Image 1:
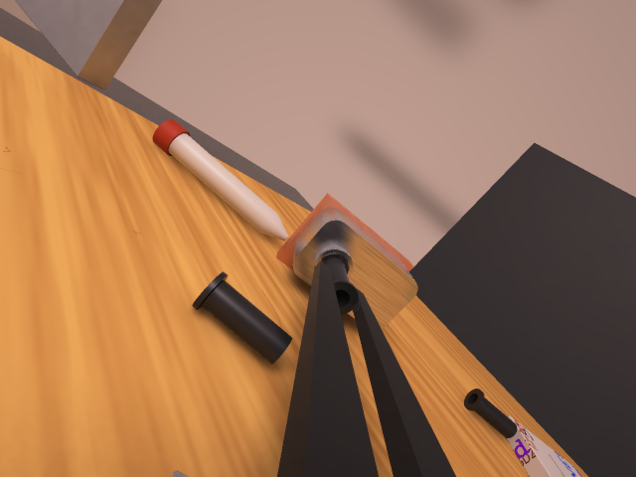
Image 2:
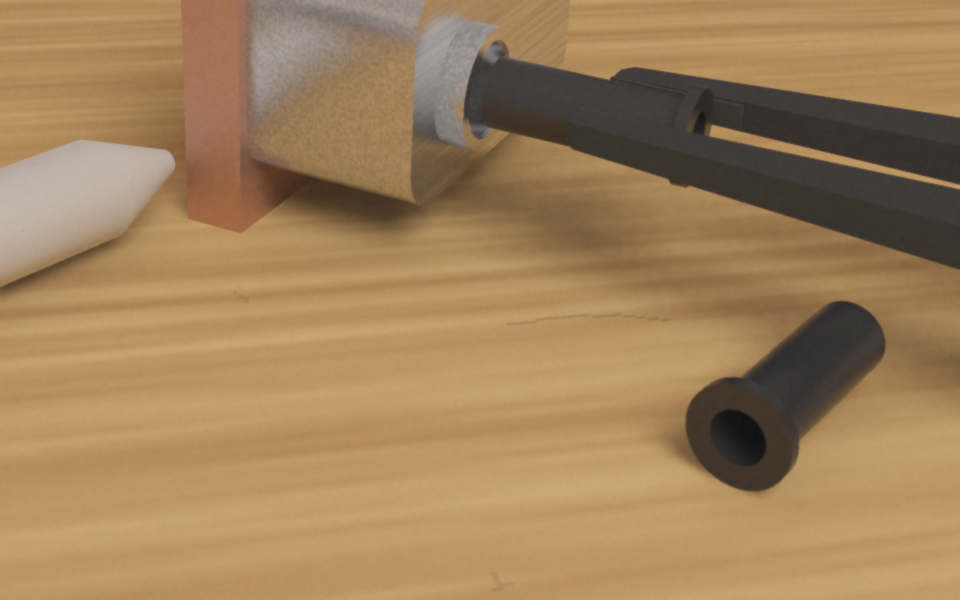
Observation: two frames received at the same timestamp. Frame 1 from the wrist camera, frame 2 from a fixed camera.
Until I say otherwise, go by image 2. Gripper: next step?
It's lined up and straight, so guide it straight in.
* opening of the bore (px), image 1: (333, 267)
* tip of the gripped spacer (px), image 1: (333, 268)
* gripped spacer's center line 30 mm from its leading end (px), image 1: (339, 295)
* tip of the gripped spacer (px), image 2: (496, 92)
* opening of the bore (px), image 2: (489, 90)
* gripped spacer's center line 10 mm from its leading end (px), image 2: (555, 105)
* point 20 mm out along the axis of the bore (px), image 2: (608, 117)
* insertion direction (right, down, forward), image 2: [-0.91, -0.25, 0.33]
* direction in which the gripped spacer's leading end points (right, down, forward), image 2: [-0.91, -0.25, 0.33]
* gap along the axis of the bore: 1.3 mm
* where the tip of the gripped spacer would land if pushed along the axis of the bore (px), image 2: (488, 90)
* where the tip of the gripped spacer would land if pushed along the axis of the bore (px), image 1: (333, 267)
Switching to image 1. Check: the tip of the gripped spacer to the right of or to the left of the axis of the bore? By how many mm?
left, 0.2 mm
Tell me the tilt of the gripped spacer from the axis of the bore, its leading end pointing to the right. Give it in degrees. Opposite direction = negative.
0
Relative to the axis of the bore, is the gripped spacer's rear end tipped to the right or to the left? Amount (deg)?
0°
